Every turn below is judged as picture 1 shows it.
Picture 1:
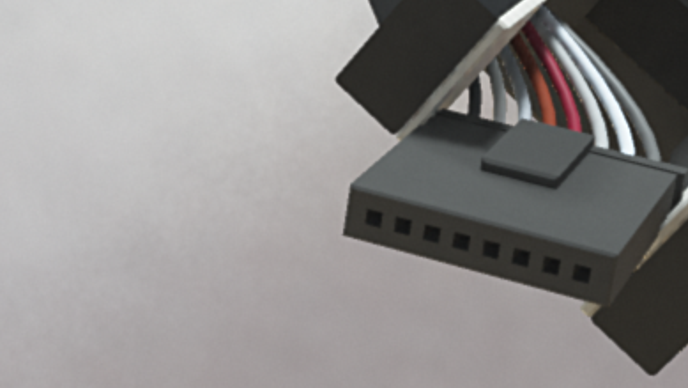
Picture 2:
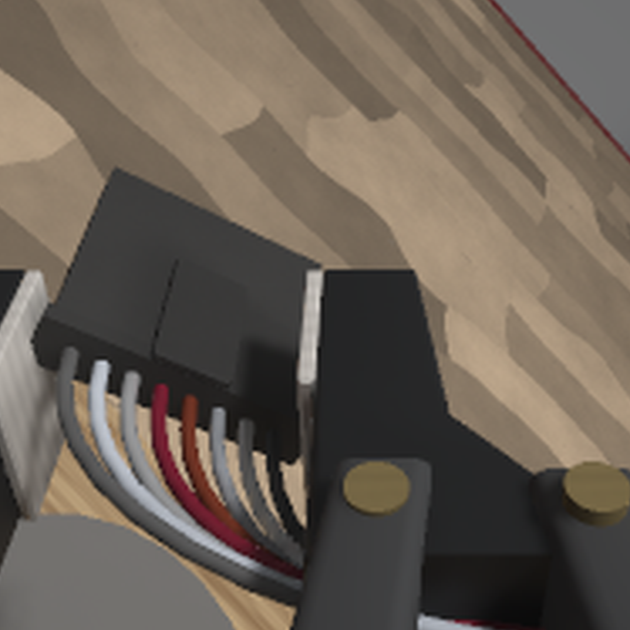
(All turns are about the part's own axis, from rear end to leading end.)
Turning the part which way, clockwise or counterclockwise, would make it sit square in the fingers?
clockwise
